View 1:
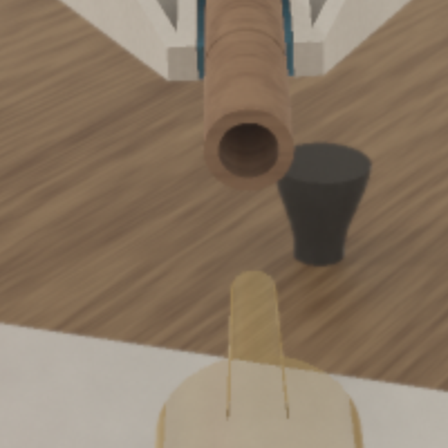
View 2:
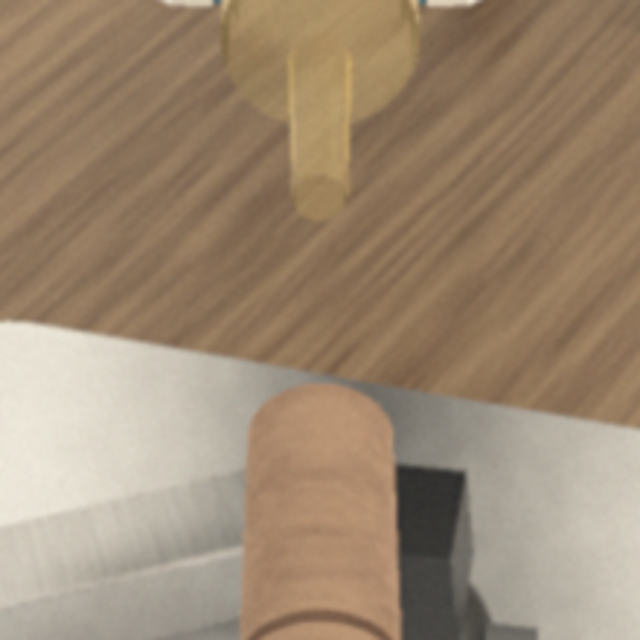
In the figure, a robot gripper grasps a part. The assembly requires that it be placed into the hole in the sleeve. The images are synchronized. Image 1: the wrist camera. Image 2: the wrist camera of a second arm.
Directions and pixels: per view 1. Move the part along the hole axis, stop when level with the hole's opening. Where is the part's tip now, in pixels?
(248, 150)
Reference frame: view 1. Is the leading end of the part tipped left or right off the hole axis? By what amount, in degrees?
0 degrees
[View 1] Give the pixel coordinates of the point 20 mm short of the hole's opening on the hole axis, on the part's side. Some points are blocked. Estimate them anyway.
(252, 257)
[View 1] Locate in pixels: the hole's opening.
(248, 150)
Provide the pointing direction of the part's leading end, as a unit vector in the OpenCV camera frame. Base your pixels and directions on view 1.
[-0.02, -0.62, 0.79]
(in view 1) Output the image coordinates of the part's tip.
(253, 289)
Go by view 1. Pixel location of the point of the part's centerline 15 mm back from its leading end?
(257, 395)
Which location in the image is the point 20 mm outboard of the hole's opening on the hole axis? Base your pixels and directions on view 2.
(319, 242)
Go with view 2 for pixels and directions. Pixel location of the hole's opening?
(319, 439)
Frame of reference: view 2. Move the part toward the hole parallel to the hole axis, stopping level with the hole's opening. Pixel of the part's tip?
(320, 439)
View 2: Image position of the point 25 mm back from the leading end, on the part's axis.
(320, 10)
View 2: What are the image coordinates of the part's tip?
(320, 198)
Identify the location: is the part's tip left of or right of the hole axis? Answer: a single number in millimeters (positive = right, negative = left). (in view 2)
0.0
